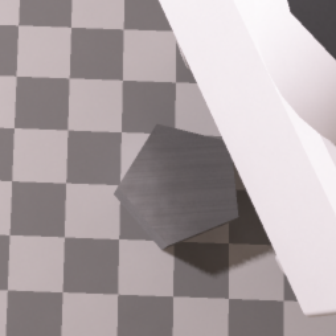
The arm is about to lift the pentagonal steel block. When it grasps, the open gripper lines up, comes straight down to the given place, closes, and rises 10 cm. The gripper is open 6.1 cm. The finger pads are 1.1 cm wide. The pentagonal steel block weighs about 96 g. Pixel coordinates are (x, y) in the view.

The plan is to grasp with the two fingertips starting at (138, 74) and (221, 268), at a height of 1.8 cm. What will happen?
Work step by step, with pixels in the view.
Way in: clear.
Between the pads: nothing. They close 0.3 cm short of it.
Answer: The fingers miss it, and close on air.
